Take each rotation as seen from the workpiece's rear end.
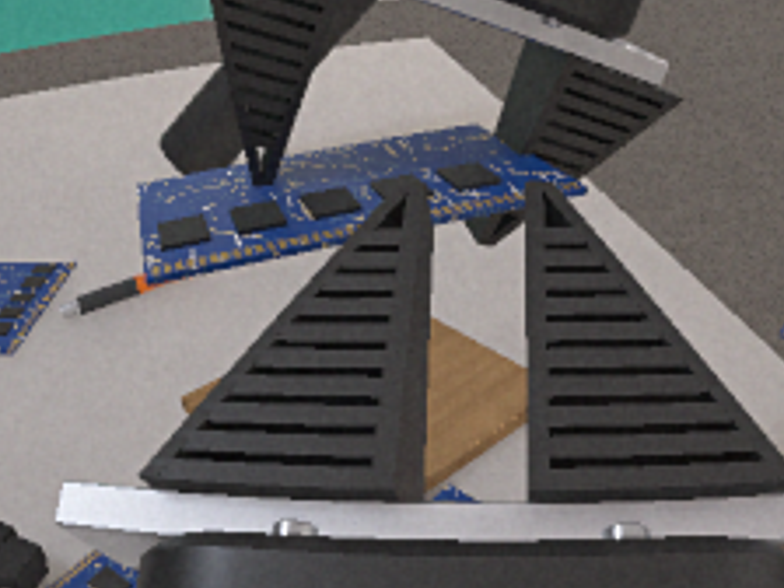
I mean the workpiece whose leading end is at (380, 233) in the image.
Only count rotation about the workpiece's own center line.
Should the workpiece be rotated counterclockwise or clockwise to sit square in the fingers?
Counterclockwise
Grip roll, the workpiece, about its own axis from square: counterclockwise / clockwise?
Clockwise
